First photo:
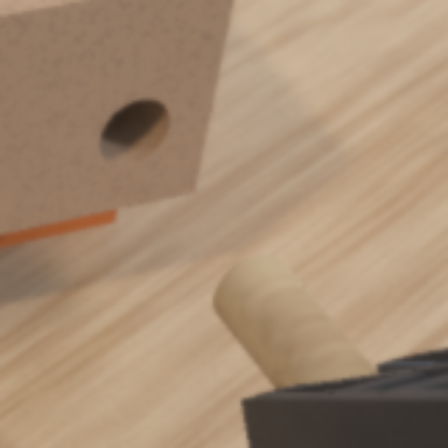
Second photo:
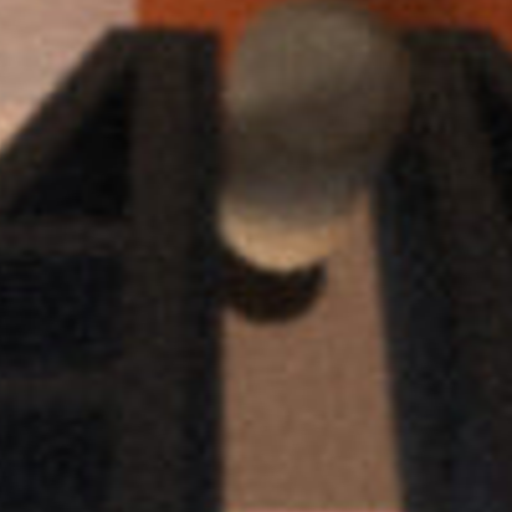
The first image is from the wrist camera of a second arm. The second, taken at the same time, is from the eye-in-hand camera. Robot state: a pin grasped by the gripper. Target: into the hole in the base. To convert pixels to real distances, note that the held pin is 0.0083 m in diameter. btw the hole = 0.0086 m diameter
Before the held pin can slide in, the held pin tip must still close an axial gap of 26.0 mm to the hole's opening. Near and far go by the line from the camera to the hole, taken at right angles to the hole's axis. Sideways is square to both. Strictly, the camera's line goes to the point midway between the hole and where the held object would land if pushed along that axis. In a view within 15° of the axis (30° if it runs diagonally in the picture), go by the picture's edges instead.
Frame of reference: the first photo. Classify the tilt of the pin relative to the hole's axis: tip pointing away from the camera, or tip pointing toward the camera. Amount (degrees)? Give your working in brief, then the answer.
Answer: If it were straight, the pin would be seen about 51° from end-on
It's seen about 49° from end-on
Its rear end leans 51 - 49 = 2° toward the camera, so its tip points away from the camera
Answer: away, 2°
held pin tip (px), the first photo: [244, 282]
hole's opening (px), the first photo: [134, 133]
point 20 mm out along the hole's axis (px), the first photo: [219, 241]
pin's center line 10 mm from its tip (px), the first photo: [293, 342]
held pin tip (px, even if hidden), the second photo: [282, 203]
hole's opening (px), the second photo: [269, 267]
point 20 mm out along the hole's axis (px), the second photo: [276, 227]
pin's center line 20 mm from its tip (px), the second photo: [295, 162]
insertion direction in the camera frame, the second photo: [0.00, 0.16, 0.99]
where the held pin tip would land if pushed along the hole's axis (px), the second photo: [272, 259]
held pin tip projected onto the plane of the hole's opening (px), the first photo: [132, 137]
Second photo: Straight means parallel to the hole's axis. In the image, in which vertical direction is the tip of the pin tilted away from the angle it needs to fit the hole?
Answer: Up
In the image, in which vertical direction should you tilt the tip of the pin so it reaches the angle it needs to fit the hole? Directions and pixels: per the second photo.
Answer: Down
